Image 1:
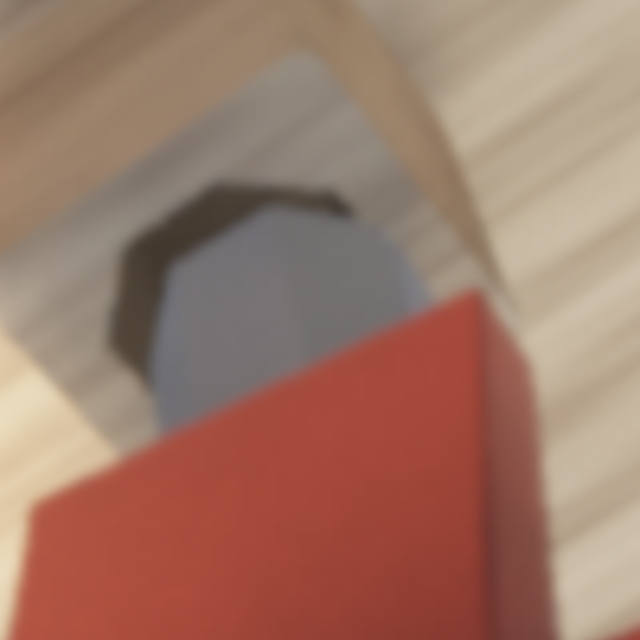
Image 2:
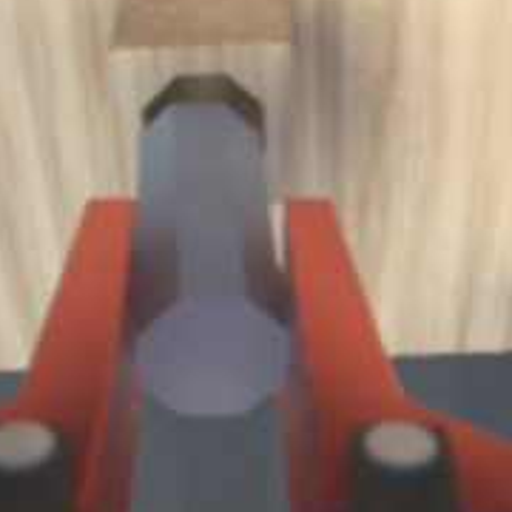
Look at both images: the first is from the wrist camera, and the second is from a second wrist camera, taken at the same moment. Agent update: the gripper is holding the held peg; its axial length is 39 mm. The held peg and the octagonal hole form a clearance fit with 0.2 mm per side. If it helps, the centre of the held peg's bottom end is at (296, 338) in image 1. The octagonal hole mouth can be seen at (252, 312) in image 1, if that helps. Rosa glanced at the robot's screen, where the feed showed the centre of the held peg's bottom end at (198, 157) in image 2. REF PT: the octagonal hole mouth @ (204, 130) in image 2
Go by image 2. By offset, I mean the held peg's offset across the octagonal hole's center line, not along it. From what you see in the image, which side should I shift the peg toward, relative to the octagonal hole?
The right
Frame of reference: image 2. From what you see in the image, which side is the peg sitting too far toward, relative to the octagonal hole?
The left
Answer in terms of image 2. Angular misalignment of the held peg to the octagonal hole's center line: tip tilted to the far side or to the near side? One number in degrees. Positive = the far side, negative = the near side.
0
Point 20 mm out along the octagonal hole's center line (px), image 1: (300, 523)
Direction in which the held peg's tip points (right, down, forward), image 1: [-0.10, -0.57, 0.81]
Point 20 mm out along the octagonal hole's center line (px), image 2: (203, 217)
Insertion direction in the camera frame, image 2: [0.00, -0.62, 0.78]
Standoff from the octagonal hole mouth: 3.5 mm
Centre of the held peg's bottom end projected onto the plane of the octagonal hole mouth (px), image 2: (198, 143)
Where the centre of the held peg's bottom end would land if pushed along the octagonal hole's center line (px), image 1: (287, 305)
